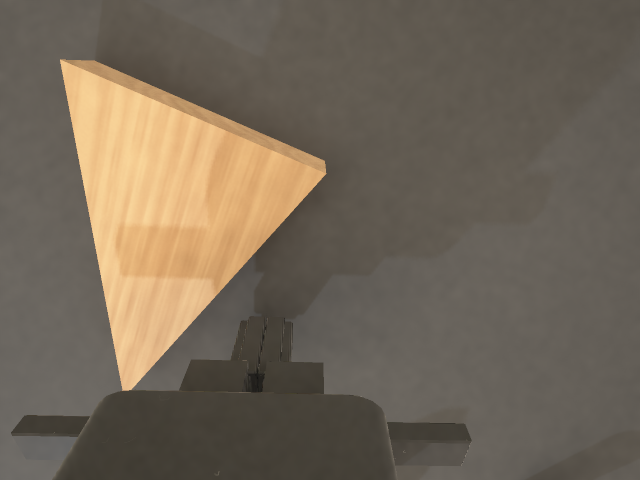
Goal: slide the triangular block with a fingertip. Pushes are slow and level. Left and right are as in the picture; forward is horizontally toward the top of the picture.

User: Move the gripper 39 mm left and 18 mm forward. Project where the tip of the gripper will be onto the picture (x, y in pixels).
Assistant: (160, 291)

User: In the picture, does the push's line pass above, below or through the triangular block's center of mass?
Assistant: Below it

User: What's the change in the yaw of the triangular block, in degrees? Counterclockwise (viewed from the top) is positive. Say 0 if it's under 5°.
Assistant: -29

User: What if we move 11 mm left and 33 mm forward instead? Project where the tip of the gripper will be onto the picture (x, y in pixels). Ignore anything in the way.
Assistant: (231, 257)

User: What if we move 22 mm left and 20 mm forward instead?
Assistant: (204, 288)
